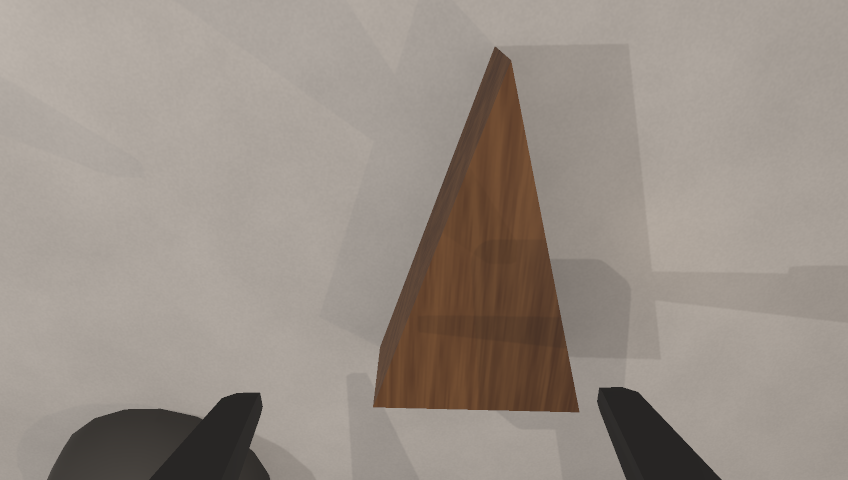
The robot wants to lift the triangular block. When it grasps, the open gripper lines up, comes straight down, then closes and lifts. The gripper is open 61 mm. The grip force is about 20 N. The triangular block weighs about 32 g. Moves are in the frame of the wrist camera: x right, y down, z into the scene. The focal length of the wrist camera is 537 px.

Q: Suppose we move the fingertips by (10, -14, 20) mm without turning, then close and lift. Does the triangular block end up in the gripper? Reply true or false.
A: false
